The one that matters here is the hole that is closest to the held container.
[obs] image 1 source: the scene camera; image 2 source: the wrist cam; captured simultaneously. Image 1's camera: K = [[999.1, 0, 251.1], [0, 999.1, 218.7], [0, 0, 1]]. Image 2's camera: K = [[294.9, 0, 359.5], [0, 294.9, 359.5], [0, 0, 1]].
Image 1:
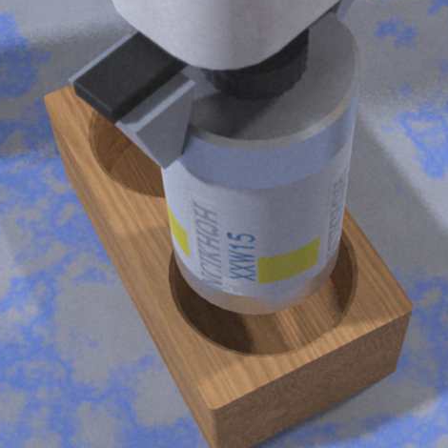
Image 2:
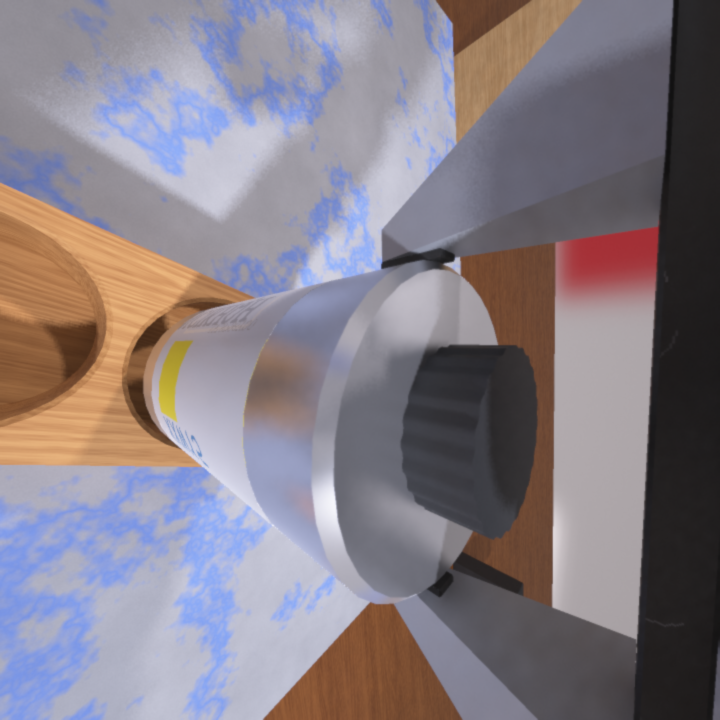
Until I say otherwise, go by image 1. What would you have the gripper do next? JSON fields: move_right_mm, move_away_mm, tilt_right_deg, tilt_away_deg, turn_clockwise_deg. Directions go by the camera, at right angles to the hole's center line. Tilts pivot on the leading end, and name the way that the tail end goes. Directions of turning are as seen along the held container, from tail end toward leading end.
{"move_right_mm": 2.7, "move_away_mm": -1.3, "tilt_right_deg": 0, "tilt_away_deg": 0, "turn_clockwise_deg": 0}
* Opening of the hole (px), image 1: (263, 270)
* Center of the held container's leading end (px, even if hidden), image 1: (256, 242)
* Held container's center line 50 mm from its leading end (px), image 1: (255, 171)
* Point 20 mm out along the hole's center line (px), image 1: (263, 245)
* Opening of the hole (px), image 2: (218, 374)
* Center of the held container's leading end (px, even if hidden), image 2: (228, 379)
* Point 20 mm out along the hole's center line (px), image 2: (234, 377)
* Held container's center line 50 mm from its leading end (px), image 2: (287, 392)
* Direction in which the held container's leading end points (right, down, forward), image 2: [-0.72, -0.04, 0.70]
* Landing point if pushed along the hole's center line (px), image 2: (212, 376)
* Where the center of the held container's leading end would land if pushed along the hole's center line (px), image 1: (256, 267)
